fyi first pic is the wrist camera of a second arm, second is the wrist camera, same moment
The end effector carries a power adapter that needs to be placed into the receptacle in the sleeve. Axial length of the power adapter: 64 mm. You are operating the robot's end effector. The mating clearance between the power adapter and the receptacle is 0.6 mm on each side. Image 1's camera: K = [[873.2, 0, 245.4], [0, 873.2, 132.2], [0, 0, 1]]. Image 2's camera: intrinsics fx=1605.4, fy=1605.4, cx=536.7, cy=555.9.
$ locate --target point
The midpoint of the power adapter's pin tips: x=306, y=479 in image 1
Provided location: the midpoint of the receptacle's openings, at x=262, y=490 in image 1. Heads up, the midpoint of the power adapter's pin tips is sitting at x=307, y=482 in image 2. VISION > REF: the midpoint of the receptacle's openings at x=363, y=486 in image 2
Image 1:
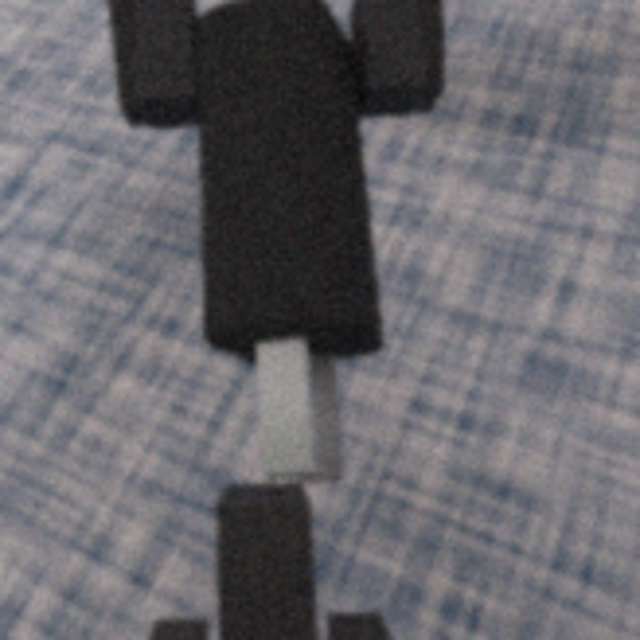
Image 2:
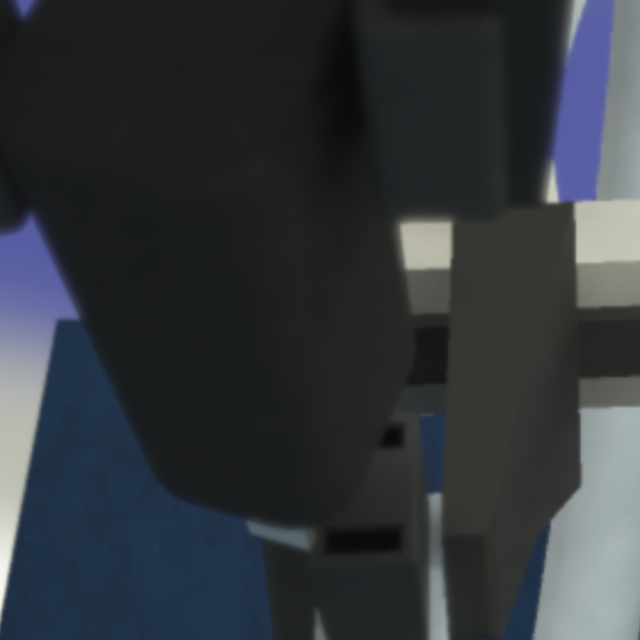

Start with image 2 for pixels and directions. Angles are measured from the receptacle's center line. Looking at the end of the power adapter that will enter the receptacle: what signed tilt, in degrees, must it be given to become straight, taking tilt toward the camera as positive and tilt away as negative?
8°
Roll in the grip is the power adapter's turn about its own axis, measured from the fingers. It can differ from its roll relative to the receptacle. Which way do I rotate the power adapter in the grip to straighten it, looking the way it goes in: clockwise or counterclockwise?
counterclockwise
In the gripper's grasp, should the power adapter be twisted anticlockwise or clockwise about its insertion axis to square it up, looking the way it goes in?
Anticlockwise
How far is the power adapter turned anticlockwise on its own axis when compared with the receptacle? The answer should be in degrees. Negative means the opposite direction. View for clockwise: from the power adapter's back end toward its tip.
-20
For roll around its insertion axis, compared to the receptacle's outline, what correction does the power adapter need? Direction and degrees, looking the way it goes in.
Counterclockwise 20°
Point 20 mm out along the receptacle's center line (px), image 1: x=256, y=324
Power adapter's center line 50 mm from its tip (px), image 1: x=282, y=115
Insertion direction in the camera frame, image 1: [0.04, 0.96, -0.29]
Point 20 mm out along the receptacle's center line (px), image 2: x=339, y=358
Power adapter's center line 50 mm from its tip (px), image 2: x=216, y=159
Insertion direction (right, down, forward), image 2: [0.02, 0.54, 0.84]
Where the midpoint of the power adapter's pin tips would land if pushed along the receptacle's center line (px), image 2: x=309, y=488
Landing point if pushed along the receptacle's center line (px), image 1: x=307, y=488
